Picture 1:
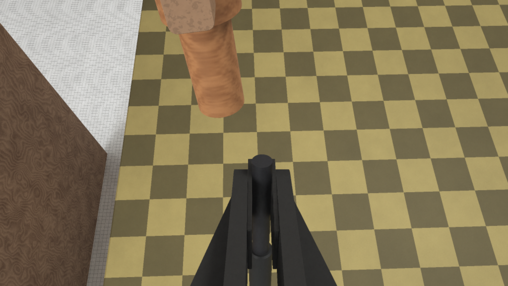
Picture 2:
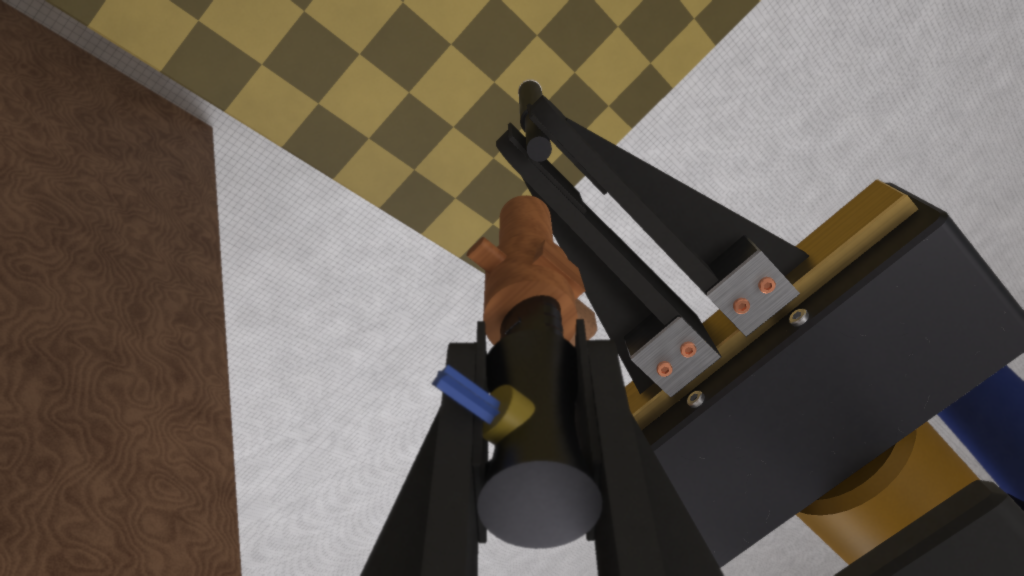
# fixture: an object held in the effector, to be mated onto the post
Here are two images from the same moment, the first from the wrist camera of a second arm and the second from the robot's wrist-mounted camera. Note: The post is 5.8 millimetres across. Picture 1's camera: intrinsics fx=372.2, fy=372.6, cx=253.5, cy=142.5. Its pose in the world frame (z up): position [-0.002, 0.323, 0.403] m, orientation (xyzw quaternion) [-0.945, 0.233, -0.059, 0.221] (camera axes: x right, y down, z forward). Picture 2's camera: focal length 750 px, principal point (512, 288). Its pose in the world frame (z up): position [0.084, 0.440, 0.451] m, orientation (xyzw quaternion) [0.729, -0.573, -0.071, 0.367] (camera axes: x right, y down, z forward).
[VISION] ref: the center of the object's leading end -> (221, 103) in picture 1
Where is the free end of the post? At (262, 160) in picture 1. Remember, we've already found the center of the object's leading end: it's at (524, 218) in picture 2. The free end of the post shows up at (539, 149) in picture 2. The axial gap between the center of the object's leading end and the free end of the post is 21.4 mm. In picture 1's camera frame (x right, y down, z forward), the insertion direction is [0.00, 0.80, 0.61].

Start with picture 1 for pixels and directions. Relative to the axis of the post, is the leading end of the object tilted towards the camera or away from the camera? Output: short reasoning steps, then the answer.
If it were straight, the object would be seen about 59° from end-on
It's seen about 53° from end-on
Its tail end leans 59 - 53 = 6° towards the camera, so its leading end points away from the camera
So: away
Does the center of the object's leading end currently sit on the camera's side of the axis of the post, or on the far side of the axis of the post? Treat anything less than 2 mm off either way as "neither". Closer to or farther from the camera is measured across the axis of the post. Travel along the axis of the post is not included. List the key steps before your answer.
Leading end at (221, 103), post at (262, 160)
Gap along the axis ≈ 21.4 mm
Pushed straight on, it lands at (226, 172)
Its miss has a component of 10.7 px towards the camera
Scale that way ≈ 2.41 px/mm
Offset = 10.7 / 2.41 = 4.4 mm
So: camera's side
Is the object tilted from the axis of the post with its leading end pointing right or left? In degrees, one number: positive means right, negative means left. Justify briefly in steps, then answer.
Leading end at (221, 103)
20 mm back along its center line: (204, 23)
If it were straight, that would be at (216, 17)
The difference has a component of 11.7 px left
At about 5.07 px/mm, that's 11.7 / 5.07 = 2.3 mm
Its tail end leans asin(2.3 / 20) = 7° that way, so its leading end points right
So: 7
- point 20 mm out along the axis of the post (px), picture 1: (263, 98)
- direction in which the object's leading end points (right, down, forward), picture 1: [0.11, 0.71, 0.70]
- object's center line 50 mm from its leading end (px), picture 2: (532, 362)
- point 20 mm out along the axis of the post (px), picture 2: (542, 168)
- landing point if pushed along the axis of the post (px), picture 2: (523, 192)
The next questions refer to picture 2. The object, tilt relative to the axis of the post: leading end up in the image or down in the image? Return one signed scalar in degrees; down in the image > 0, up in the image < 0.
-10
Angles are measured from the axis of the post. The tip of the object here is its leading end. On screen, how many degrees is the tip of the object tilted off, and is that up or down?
10°, up
